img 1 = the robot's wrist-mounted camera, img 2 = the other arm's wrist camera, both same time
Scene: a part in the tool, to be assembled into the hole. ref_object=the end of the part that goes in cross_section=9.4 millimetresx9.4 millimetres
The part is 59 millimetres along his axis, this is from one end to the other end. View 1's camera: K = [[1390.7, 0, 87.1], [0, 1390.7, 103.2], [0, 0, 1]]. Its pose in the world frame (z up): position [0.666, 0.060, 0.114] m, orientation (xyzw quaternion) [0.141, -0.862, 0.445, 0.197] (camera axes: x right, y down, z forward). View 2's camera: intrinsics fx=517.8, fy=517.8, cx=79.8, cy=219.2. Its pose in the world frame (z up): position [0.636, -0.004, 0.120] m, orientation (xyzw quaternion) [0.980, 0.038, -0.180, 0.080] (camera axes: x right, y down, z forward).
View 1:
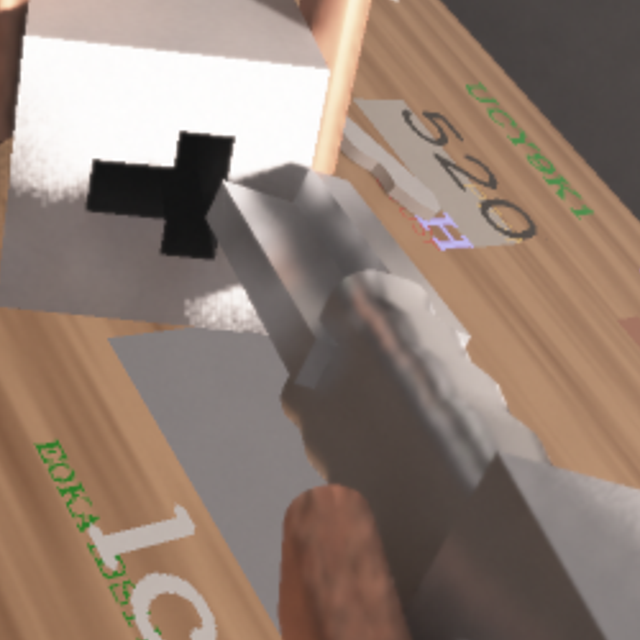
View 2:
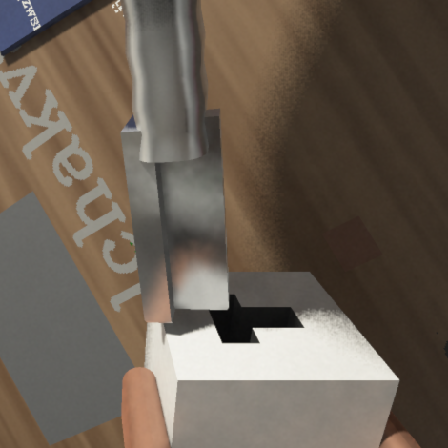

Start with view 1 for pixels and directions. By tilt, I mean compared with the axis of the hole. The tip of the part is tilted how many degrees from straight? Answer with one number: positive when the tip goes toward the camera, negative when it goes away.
+3°
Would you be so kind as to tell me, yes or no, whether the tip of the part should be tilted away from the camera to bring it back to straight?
Yes
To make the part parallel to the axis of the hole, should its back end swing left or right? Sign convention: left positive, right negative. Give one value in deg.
9
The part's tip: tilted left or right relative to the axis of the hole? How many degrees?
Left, 9°
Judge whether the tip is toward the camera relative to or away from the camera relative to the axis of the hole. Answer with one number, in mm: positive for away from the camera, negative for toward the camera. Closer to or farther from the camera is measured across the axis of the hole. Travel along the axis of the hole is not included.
2.6
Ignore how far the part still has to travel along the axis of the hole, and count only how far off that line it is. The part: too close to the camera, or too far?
Too far
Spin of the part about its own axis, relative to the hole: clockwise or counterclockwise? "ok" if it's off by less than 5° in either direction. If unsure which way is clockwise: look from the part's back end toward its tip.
Clockwise
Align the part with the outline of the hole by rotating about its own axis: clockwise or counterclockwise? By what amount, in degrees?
Counterclockwise, 16°
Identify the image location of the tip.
(267, 214)
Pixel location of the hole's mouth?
(157, 192)
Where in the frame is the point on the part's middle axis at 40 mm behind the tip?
(489, 567)
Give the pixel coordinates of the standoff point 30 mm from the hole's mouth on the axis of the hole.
(184, 411)
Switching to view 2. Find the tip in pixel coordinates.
(189, 301)
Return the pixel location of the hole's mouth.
(254, 317)
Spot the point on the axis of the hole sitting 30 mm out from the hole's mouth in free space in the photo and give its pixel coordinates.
(294, 66)
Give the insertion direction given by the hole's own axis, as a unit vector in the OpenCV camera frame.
[0.00, 0.92, 0.40]
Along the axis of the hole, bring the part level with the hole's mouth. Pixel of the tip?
(187, 317)
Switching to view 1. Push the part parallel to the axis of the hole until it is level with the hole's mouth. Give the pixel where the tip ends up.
(263, 201)
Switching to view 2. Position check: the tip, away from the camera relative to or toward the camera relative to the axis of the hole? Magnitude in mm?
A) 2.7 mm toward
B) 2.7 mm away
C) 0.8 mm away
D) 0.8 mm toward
A
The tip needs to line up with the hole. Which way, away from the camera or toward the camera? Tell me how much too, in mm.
Away, 2.7 mm
